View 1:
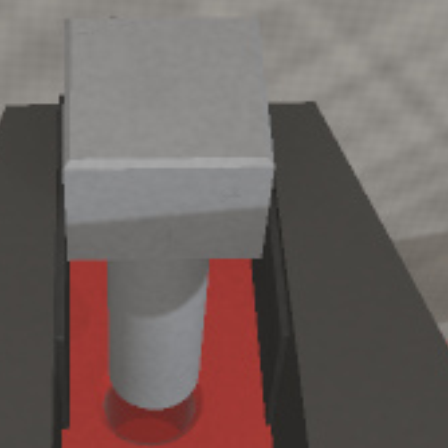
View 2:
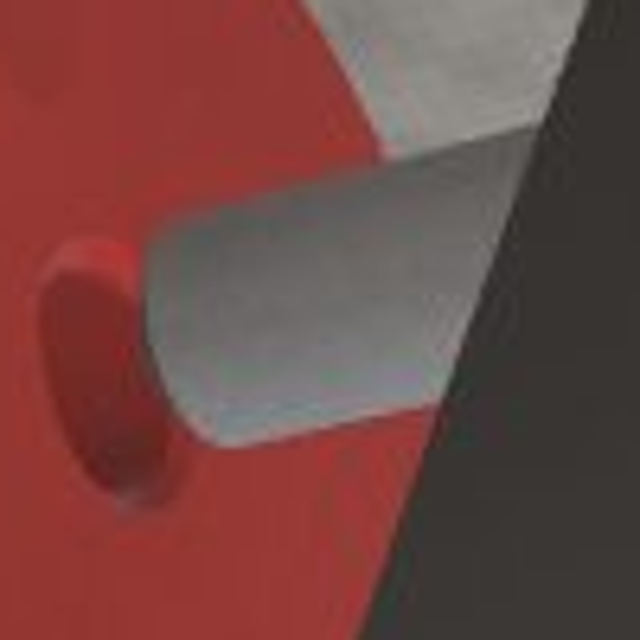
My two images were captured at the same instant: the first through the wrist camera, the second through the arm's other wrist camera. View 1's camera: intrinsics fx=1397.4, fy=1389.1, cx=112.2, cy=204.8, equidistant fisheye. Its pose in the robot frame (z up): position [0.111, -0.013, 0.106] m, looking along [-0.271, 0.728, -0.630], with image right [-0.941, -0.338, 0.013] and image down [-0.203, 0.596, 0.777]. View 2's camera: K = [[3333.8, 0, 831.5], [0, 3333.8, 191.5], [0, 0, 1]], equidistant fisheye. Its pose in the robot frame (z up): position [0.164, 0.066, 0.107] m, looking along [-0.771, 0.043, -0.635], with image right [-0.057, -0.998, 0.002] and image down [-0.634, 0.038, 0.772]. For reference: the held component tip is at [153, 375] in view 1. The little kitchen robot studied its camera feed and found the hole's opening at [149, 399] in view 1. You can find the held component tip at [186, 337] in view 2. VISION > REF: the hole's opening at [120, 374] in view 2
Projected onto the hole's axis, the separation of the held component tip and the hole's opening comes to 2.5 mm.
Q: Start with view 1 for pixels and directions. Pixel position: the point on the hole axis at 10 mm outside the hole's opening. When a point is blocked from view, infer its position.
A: [151, 345]
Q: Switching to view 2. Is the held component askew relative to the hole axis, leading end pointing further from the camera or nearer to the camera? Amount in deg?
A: 2° further
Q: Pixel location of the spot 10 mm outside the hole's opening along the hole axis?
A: [350, 310]
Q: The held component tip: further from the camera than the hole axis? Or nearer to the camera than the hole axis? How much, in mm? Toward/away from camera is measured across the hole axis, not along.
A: 1 mm further
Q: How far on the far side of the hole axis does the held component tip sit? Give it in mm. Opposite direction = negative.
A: 1
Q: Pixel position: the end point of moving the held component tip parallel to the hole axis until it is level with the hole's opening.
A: [130, 352]
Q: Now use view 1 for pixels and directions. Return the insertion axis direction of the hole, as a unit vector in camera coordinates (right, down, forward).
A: [0.00, 0.63, 0.78]
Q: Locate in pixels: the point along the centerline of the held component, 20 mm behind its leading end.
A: [158, 262]
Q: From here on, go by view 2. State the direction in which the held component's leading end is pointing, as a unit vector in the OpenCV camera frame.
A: [-0.92, 0.22, 0.33]
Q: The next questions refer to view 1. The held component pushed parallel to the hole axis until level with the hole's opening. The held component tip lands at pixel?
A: [153, 388]
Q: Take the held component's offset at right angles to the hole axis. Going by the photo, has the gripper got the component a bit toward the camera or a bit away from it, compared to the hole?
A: A bit away from the camera, 1 mm.
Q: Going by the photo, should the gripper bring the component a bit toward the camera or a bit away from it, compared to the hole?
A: A bit toward the camera, 1 mm.
